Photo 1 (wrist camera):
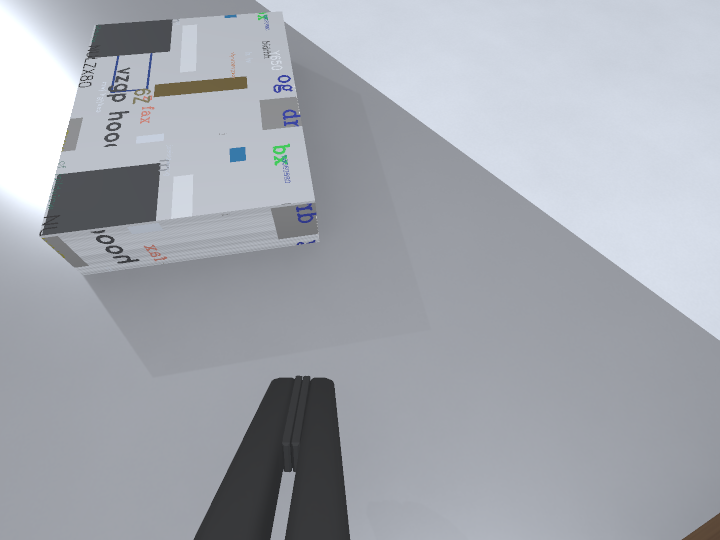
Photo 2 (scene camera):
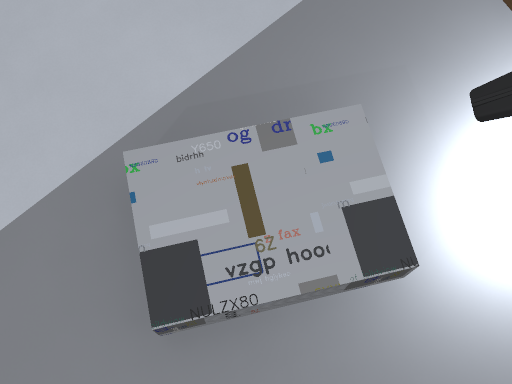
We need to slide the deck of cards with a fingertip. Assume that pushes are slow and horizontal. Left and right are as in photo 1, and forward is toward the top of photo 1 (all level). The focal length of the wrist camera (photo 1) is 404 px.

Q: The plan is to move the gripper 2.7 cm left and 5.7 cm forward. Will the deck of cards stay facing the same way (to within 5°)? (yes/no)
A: yes

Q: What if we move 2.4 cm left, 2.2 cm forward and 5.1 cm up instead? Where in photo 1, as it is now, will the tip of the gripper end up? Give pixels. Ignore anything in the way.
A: (97, 120)
